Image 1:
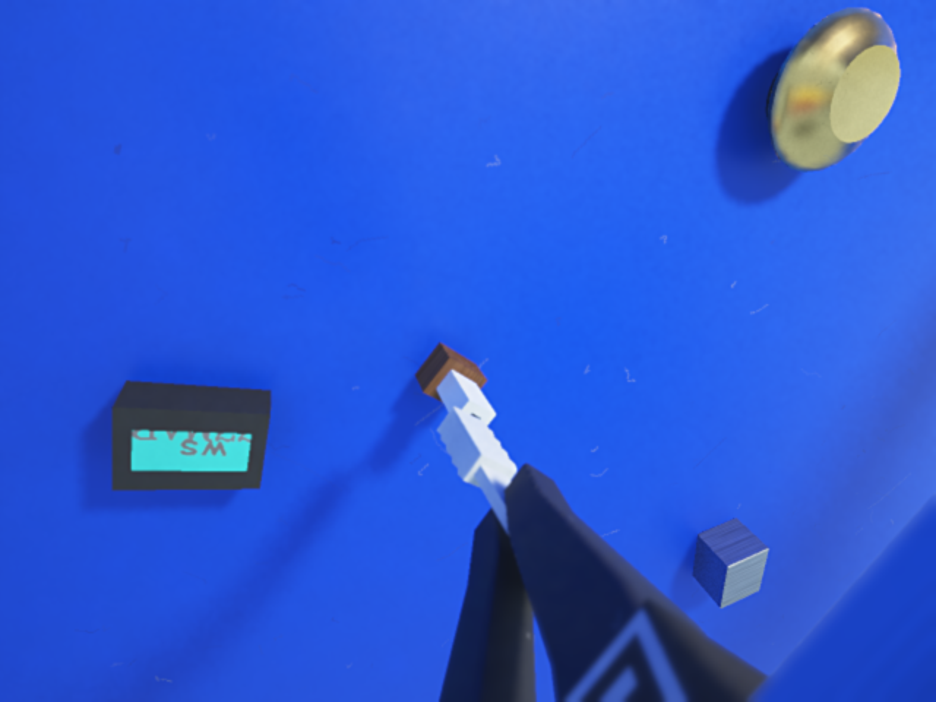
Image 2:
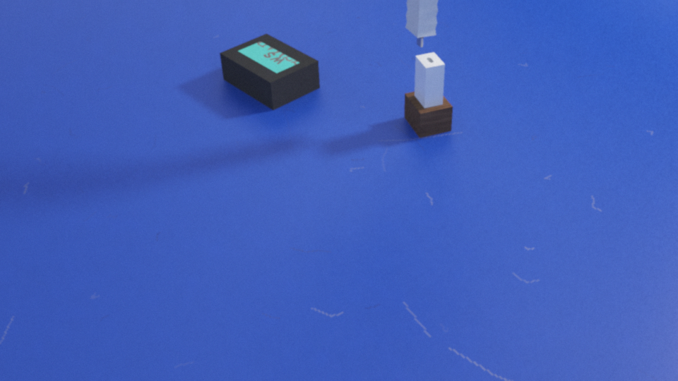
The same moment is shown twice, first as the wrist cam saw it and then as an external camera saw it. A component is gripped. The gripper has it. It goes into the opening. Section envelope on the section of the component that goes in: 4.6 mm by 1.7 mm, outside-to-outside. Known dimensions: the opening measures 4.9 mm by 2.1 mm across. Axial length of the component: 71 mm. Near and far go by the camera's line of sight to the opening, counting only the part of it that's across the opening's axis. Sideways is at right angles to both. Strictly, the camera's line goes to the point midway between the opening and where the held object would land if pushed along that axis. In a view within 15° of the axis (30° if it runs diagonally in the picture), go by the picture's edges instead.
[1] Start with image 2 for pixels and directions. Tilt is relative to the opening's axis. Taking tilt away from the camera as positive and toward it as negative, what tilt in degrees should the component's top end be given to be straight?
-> -5°
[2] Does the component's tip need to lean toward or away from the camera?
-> It needs to lean away from the camera.
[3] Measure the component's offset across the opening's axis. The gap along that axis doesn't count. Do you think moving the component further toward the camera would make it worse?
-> No
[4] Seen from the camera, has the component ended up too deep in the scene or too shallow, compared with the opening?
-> Too deep
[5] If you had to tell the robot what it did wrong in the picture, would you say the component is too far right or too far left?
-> I'd say it's too far left.
